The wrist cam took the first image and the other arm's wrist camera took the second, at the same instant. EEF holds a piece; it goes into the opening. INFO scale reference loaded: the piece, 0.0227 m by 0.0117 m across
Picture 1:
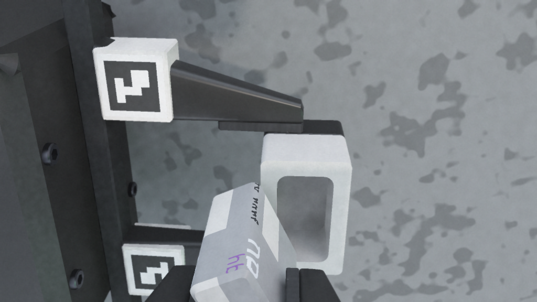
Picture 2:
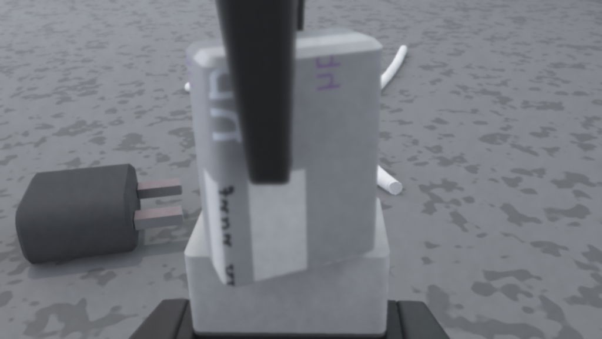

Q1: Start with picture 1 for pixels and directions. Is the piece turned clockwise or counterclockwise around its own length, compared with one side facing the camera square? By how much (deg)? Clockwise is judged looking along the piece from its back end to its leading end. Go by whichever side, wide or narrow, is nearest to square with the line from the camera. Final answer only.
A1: counterclockwise, 30°
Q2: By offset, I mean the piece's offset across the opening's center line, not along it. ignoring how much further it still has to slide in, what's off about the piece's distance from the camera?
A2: it's too far
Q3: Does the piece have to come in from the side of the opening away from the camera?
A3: Yes
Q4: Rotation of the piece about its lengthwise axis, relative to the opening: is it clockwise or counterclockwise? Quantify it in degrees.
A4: counterclockwise, 25°
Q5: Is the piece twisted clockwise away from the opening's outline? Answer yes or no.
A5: No
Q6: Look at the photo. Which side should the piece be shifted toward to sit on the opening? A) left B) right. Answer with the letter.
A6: B
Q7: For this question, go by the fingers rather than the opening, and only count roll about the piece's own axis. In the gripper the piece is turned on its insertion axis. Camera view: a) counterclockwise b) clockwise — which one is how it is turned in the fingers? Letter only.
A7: a
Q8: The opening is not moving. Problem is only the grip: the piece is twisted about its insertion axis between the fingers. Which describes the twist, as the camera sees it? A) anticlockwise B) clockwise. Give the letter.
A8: A
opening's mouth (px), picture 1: (303, 221)
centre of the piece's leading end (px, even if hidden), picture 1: (255, 226)
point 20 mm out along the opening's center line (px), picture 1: (306, 279)
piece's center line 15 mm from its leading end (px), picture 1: (251, 269)
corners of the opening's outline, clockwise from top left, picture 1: (277, 175), (334, 177), (327, 262), (275, 261)
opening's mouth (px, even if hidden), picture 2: (289, 223)
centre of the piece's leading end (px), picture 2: (290, 252)
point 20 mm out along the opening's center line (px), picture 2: (285, 106)
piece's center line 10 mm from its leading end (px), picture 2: (288, 190)
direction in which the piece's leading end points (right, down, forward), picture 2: [0.02, 0.91, 0.41]
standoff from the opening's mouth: 0.0014 m
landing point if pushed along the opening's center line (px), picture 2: (291, 260)
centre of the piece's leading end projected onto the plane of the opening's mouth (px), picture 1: (256, 222)
